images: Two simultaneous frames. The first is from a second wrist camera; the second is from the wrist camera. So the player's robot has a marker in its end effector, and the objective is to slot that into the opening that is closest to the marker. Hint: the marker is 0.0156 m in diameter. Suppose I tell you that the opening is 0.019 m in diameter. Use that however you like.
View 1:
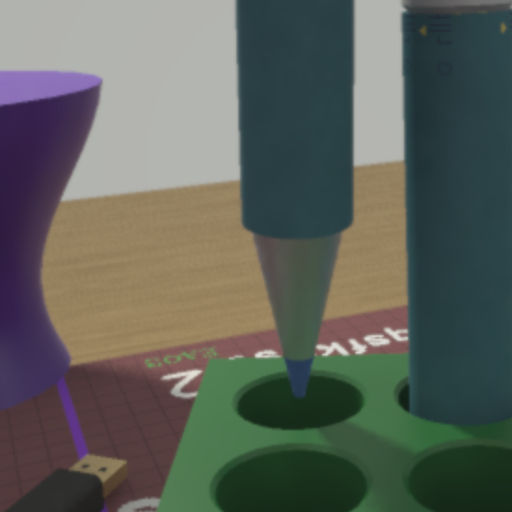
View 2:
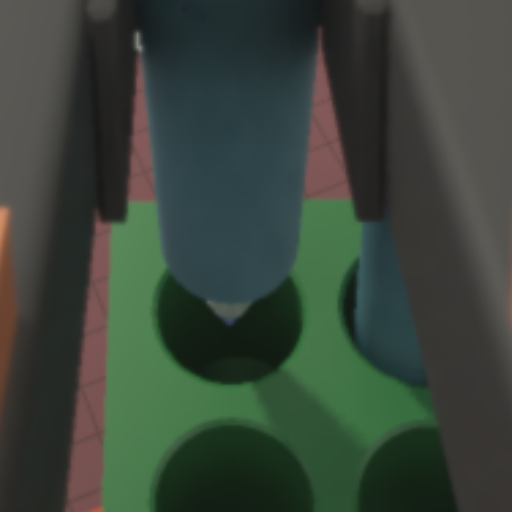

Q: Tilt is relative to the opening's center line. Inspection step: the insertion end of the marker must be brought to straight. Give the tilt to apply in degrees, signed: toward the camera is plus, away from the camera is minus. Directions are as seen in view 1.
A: 4.1°
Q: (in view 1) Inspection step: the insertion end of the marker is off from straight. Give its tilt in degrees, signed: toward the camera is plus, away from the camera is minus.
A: -4.1°
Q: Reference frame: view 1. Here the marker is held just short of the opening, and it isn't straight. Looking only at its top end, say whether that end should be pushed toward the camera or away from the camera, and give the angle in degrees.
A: Away from the camera, 4.1°
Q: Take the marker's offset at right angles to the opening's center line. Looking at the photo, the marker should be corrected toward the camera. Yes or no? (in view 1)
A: No
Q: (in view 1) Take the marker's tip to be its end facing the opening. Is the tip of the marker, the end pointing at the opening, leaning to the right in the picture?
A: No
